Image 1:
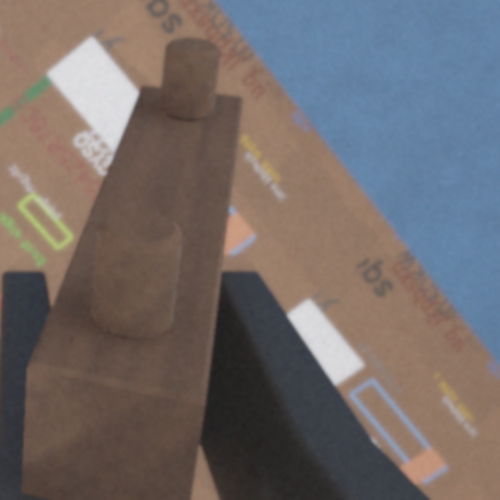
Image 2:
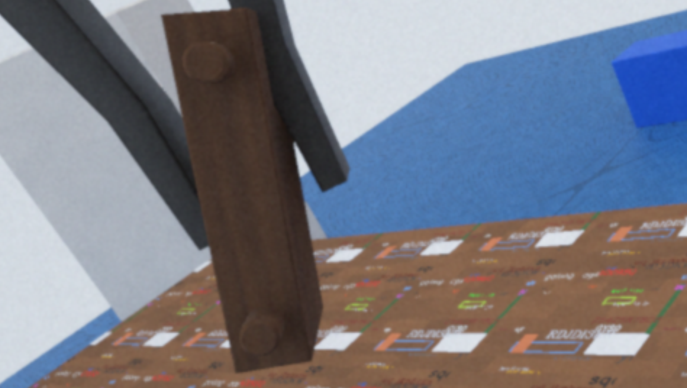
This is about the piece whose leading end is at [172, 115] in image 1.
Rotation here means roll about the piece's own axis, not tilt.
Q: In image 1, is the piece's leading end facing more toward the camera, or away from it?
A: toward

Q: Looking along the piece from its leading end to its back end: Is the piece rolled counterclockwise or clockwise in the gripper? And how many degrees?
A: clockwise, 19°

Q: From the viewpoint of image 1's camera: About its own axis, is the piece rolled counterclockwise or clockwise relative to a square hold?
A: clockwise
